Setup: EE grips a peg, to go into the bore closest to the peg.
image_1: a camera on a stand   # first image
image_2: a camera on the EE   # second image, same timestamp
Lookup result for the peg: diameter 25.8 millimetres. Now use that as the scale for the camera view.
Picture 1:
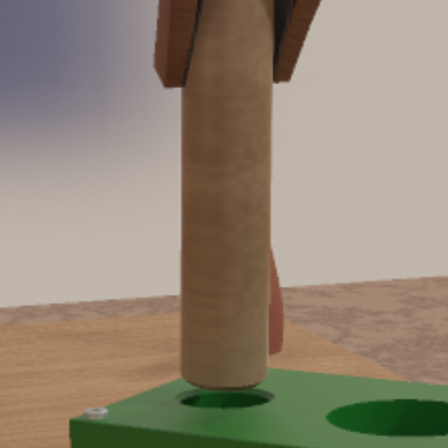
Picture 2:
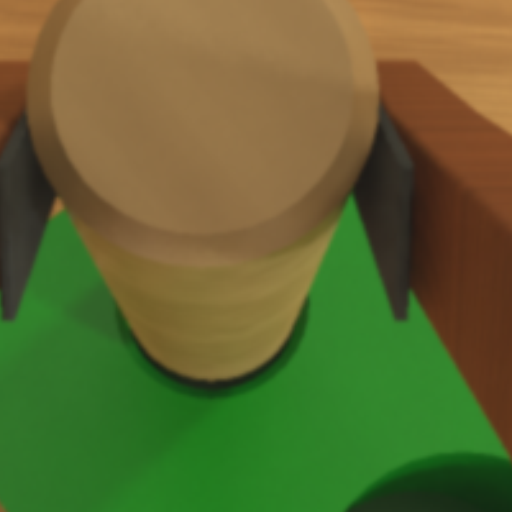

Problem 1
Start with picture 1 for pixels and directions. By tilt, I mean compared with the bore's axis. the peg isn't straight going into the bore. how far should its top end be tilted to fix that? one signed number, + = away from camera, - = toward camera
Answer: +6°
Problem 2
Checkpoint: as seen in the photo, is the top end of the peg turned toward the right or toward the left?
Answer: right
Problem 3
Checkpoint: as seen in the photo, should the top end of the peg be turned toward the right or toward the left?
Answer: left
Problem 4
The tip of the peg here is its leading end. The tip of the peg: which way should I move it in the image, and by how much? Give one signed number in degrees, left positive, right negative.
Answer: -2°
